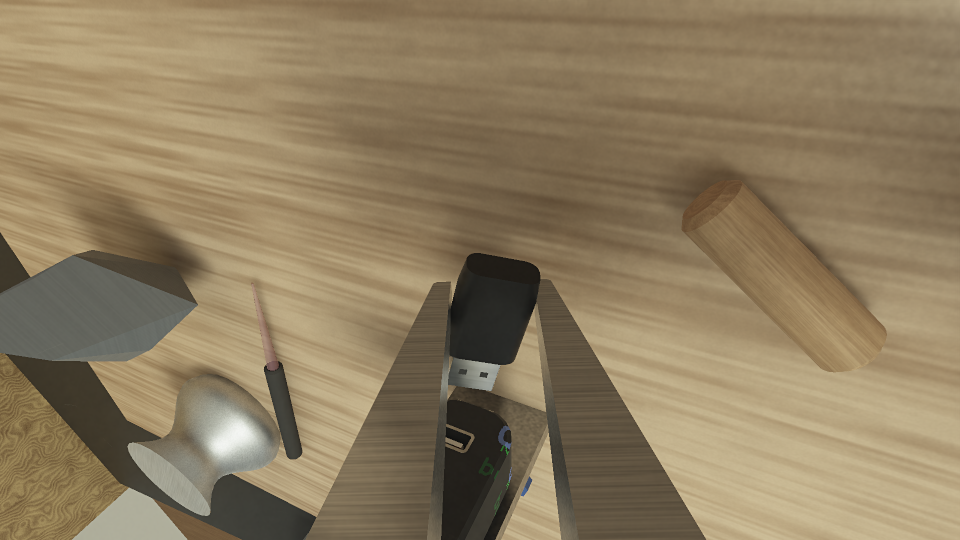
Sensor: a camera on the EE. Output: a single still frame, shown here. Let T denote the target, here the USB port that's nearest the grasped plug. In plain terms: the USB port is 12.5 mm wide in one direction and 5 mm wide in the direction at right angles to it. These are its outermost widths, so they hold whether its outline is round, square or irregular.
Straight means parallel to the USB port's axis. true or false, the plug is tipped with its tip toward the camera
false
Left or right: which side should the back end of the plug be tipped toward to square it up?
Left
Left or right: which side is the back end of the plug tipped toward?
Right
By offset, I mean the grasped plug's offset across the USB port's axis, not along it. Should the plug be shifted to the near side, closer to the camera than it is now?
No
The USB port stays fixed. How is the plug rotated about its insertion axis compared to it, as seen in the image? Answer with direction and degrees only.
counterclockwise 26 degrees
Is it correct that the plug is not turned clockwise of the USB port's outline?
Yes
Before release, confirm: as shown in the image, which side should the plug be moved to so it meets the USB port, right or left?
Left
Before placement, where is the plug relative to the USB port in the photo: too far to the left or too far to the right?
It's too far to the right.
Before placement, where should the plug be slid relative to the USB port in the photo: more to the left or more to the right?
It should be slid more to the left.
